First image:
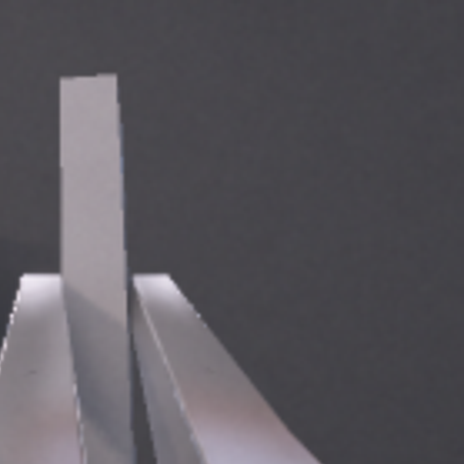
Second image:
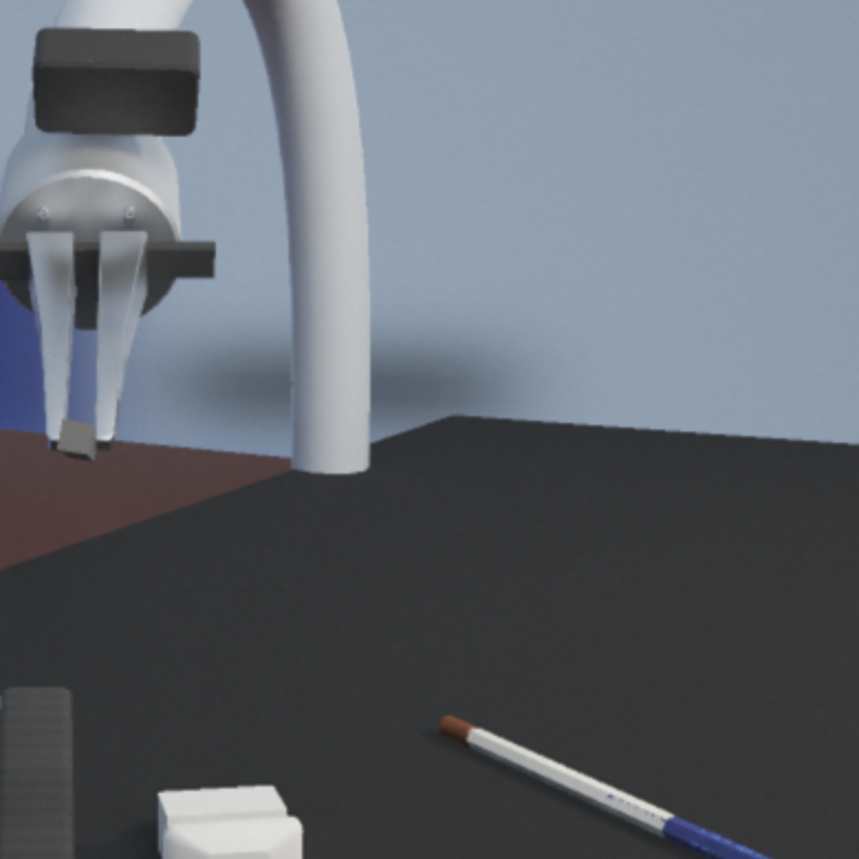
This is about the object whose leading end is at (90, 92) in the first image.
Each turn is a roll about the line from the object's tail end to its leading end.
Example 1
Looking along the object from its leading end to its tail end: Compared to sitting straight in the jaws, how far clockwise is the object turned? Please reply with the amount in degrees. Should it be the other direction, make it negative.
10
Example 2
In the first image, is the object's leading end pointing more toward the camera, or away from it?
away
